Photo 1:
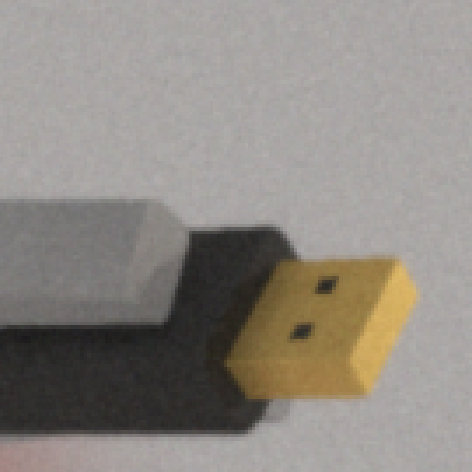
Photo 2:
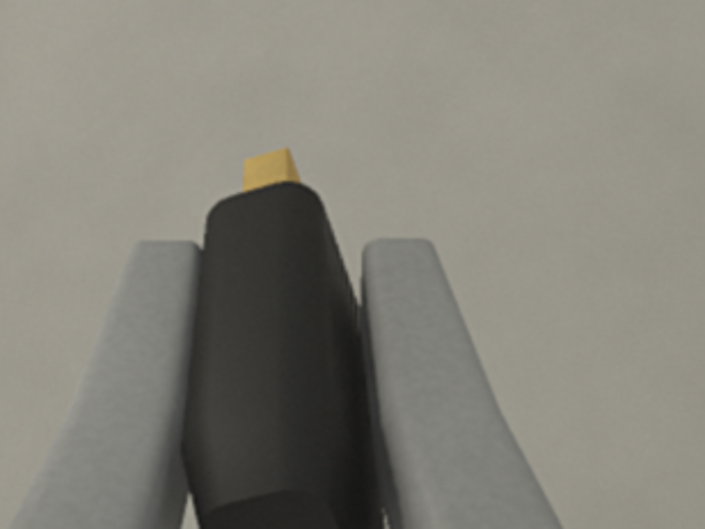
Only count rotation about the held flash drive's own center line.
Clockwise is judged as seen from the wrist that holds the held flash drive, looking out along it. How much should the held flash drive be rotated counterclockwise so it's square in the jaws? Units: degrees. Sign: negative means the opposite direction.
-18
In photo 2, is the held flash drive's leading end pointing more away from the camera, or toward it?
away
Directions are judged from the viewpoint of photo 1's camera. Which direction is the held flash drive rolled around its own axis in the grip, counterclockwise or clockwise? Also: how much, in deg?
clockwise, 18°
